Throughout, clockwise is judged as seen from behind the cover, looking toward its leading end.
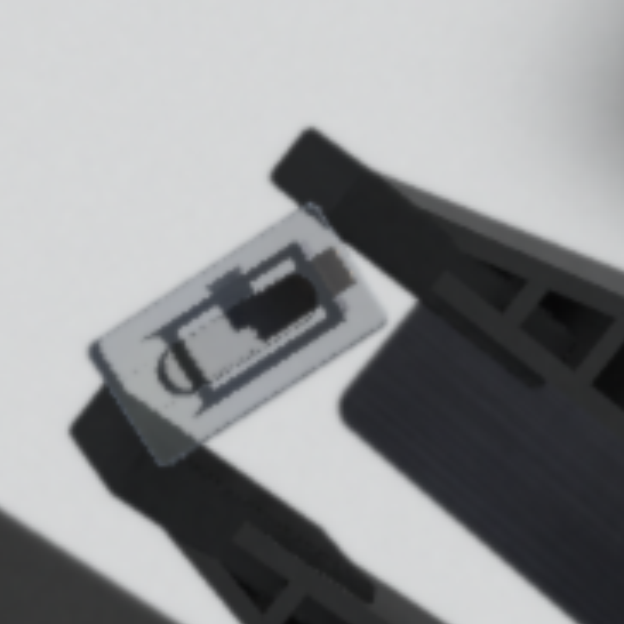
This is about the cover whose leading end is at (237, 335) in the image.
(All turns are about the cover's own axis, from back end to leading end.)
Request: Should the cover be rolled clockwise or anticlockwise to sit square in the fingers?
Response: Clockwise
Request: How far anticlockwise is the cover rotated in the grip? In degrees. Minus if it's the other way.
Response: 19
